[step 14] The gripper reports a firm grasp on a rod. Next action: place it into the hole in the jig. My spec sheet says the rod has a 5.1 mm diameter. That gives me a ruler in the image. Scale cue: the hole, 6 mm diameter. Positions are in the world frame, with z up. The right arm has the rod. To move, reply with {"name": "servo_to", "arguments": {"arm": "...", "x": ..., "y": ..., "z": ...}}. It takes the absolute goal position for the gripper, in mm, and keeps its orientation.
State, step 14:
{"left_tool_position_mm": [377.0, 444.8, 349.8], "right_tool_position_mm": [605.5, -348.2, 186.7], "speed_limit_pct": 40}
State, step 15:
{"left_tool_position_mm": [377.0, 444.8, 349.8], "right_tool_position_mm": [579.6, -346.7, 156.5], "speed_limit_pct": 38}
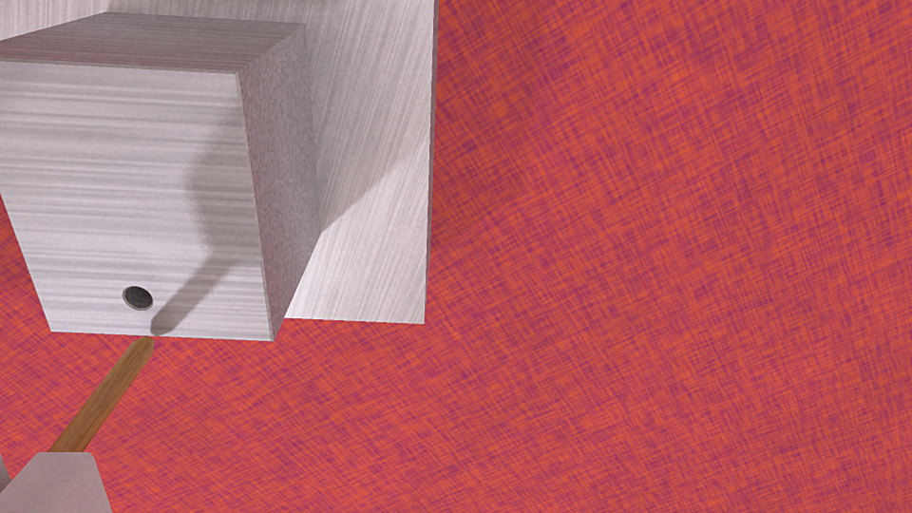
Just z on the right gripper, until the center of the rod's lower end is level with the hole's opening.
{"name": "servo_to", "arguments": {"arm": "right", "x": 579.6, "y": -346.7, "z": 154.6}}

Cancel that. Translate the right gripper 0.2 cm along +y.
{"name": "servo_to", "arguments": {"arm": "right", "x": 579.6, "y": -344.7, "z": 156.5}}

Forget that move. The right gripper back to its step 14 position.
{"name": "servo_to", "arguments": {"arm": "right", "x": 605.5, "y": -348.2, "z": 186.7}}

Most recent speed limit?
38%
